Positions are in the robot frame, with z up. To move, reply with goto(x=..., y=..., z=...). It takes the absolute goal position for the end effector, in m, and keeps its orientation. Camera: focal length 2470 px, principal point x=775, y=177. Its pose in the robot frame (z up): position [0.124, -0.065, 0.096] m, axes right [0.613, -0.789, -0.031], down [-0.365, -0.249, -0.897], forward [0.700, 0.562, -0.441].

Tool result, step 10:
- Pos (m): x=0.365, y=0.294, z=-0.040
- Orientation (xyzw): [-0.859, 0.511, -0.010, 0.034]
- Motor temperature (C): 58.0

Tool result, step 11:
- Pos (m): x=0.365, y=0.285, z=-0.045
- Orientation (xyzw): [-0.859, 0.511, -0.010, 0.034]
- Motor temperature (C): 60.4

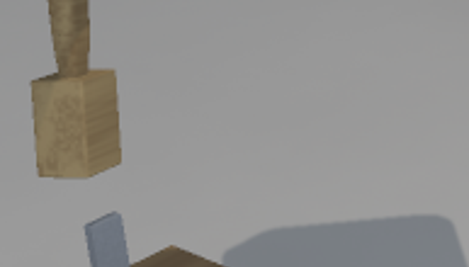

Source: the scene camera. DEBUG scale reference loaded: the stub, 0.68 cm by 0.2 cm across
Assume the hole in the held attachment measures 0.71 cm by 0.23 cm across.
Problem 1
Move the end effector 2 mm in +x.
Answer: goto(x=0.367, y=0.285, z=-0.045)
